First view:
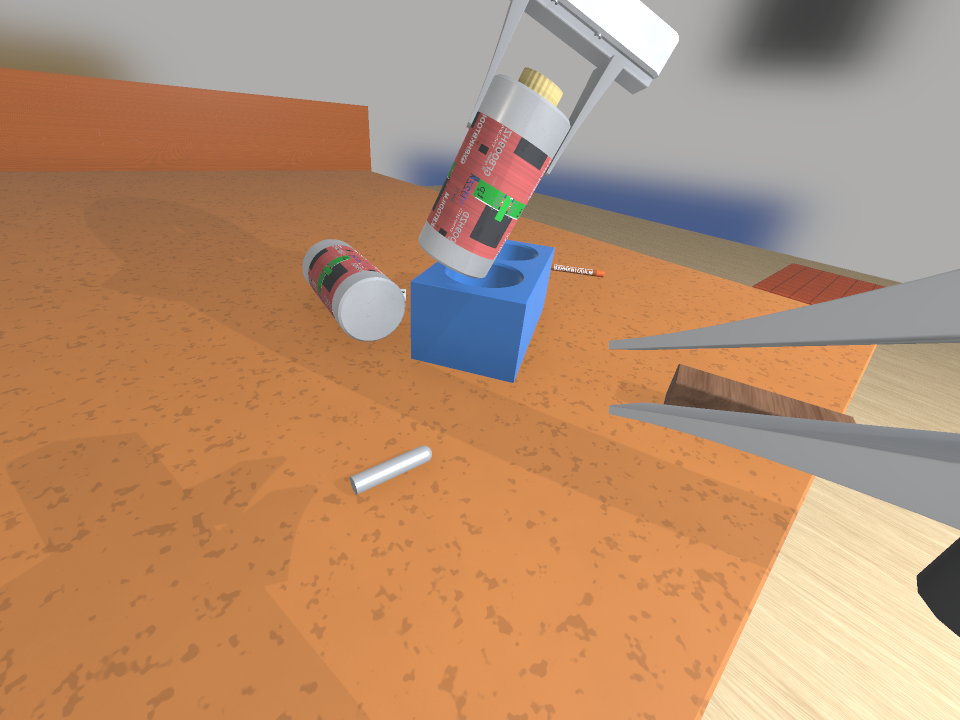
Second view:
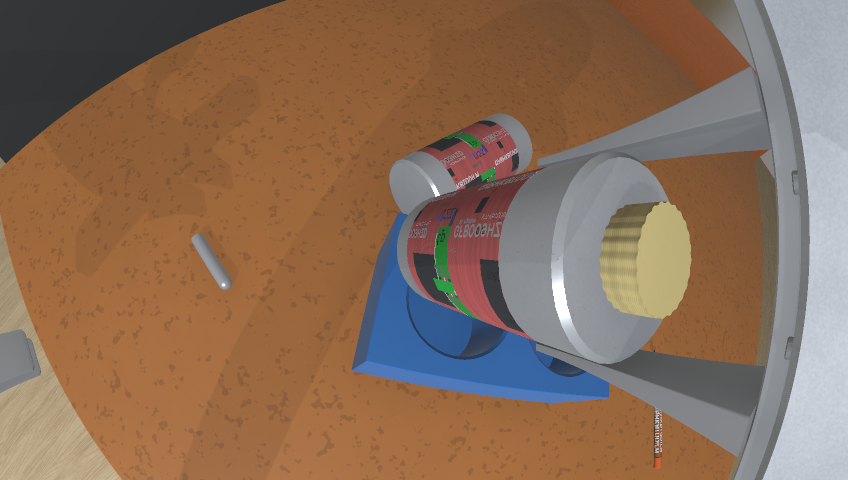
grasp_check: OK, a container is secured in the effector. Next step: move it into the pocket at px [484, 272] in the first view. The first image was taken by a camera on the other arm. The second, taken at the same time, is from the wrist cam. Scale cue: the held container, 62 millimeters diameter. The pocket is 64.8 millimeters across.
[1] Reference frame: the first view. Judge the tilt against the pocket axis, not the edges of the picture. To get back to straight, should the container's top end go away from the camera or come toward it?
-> Toward

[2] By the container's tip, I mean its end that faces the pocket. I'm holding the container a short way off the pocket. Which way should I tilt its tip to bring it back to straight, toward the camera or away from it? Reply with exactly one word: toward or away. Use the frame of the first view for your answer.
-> away

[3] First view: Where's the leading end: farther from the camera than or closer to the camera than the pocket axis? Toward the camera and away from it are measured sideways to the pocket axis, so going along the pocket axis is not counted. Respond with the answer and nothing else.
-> Closer

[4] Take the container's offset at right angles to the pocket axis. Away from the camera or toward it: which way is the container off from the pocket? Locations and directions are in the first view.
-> toward

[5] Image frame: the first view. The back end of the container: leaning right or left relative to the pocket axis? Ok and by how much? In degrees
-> Right, 23.9 degrees

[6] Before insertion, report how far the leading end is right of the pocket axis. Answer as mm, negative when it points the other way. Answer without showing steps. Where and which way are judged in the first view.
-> -28.3

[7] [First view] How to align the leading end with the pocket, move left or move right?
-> Right

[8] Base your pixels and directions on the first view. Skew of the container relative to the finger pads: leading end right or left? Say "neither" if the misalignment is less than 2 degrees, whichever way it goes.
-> neither
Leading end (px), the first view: (451, 259)
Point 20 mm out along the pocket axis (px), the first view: (486, 249)
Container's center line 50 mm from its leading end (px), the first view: (481, 201)
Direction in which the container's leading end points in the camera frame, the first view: [-0.48, 0.77, 0.41]
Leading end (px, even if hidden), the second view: (447, 249)
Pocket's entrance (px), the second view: (462, 302)
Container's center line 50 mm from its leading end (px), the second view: (494, 251)
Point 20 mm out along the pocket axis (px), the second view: (476, 292)
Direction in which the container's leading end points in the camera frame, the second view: [-0.37, 0.00, 0.93]
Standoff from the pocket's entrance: 12.9 mm
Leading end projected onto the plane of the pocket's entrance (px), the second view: (439, 257)
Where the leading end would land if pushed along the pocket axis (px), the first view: (451, 274)
